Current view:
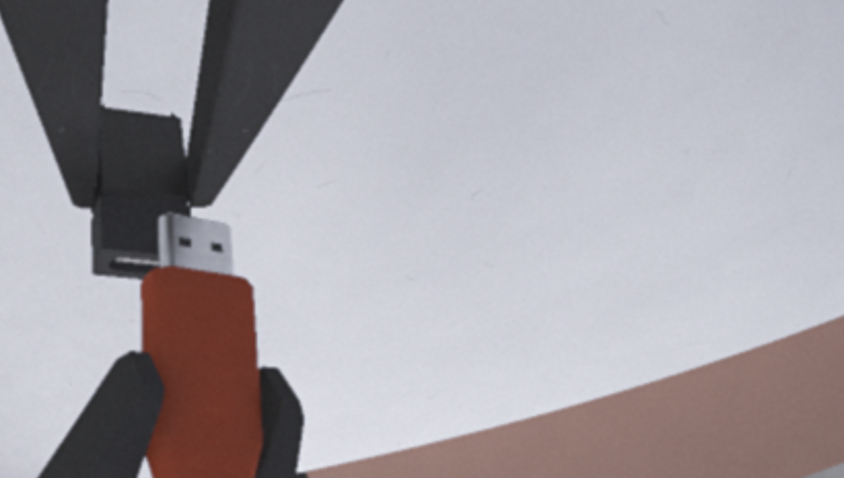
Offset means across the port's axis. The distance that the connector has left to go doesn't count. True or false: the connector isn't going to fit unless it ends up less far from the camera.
False

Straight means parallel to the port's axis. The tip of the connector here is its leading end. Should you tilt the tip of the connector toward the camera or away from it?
away

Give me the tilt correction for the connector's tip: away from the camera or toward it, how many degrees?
Away from the camera, 6°

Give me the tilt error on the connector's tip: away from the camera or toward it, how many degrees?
Toward the camera, 6°

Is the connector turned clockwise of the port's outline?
Yes.

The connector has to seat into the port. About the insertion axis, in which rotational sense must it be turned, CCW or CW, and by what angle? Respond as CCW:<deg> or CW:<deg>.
CCW:5

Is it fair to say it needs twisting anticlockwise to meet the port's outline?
Yes

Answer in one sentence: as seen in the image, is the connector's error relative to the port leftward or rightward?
Its error is rightward.

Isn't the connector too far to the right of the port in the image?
Yes

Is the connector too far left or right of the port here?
right

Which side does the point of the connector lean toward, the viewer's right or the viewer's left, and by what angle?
The viewer's right, 3°

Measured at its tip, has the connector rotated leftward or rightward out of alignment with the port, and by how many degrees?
Rightward, 3°
